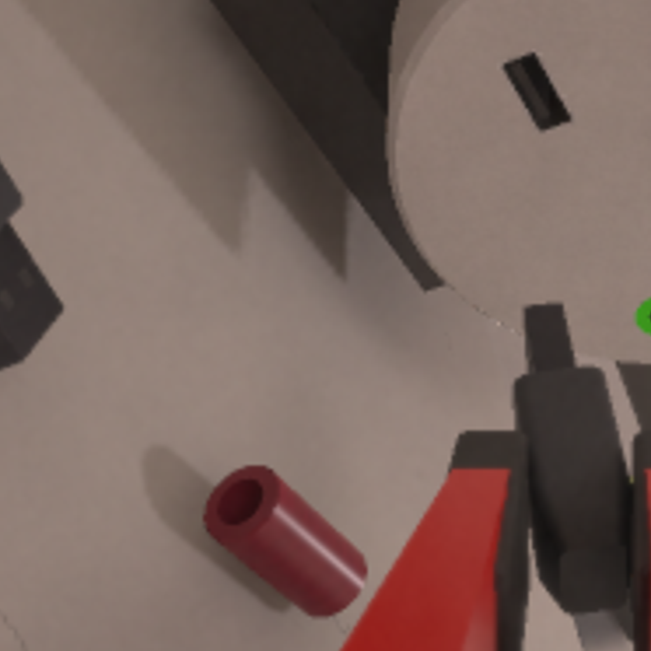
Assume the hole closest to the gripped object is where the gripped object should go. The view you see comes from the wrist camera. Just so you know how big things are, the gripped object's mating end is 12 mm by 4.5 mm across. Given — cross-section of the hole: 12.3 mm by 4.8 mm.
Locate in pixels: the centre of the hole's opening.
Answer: [537, 92]

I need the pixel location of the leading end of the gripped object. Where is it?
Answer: [544, 342]

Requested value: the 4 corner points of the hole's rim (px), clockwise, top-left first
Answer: [500, 64], [534, 51], [573, 120], [540, 132]

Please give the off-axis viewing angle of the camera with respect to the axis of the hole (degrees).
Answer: 37.7

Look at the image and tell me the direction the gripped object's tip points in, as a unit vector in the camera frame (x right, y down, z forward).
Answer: [-0.17, -0.71, 0.68]

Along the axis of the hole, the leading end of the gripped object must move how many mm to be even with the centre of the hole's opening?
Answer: 45.4 mm

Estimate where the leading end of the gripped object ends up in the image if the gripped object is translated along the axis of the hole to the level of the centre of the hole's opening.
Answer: [531, 92]

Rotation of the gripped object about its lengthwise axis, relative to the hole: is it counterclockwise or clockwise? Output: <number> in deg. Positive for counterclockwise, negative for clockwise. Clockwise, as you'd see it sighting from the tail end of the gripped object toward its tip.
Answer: -22.8

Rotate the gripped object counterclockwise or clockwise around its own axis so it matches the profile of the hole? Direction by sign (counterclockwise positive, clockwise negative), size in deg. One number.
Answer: 22.8

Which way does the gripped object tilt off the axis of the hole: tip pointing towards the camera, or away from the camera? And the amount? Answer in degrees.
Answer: 3.6 degrees away

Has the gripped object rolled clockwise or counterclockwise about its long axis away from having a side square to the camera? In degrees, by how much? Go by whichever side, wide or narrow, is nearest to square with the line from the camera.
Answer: 6.5 degrees clockwise

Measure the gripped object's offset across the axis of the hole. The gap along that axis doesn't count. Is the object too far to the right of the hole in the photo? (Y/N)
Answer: N

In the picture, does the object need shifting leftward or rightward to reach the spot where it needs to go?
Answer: It needs shifting rightward.

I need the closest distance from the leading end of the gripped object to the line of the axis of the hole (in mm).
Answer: 0.8
